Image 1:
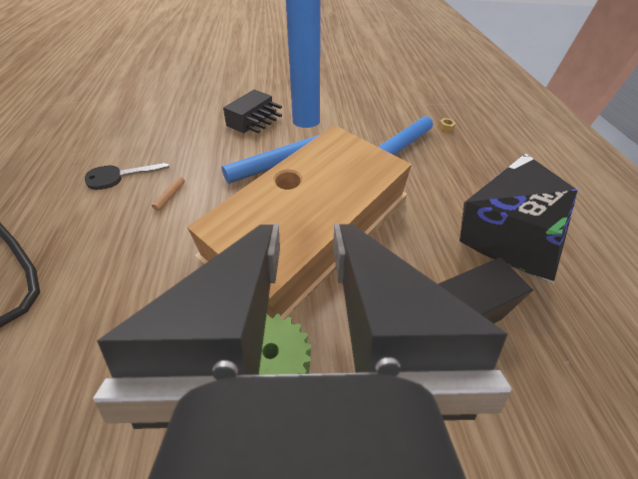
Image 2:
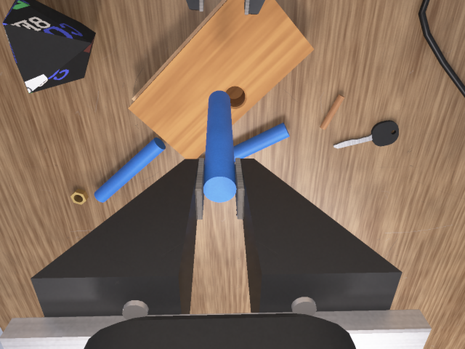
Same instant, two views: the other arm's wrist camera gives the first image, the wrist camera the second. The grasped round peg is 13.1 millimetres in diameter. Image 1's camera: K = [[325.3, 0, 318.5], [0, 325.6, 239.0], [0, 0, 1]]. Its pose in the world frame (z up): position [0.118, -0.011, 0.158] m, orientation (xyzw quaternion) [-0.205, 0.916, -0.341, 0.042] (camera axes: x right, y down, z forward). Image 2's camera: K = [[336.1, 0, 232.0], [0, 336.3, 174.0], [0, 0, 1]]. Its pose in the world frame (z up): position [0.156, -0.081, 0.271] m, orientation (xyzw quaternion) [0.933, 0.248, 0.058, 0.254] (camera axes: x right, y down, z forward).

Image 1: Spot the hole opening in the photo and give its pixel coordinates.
[287, 179]
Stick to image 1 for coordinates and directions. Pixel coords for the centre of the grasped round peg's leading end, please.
[306, 121]
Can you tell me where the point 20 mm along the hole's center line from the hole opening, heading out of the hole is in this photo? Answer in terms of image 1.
[285, 152]
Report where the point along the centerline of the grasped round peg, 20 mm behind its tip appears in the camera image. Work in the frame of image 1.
[305, 76]
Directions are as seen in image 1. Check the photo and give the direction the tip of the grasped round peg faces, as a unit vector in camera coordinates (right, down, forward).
[0.00, 0.72, 0.70]
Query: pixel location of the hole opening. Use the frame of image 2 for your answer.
[234, 97]
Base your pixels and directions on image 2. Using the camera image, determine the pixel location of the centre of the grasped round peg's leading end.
[219, 100]
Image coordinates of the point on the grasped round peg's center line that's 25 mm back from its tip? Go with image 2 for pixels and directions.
[219, 120]
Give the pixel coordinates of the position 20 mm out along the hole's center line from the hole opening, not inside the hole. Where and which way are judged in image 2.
[236, 104]
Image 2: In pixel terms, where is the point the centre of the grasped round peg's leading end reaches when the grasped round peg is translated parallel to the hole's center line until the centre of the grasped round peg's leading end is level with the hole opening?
[219, 84]
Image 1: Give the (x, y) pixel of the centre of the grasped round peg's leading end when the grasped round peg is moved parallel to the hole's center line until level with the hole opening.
[307, 188]
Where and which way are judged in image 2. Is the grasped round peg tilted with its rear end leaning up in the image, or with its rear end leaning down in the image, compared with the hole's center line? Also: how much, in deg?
9° down
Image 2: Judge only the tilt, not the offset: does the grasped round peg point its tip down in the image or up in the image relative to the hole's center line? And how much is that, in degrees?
9° up
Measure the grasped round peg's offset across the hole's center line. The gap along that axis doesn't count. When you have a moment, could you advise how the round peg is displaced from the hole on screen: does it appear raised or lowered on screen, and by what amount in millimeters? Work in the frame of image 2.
Raised, 9.2 mm
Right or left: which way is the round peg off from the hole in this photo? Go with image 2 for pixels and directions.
It's off to the left.
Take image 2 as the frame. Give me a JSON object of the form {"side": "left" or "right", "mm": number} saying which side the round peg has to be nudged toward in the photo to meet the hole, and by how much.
{"side": "right", "mm": 11.2}
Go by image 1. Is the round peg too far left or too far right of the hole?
right
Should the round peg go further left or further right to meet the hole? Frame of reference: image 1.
left
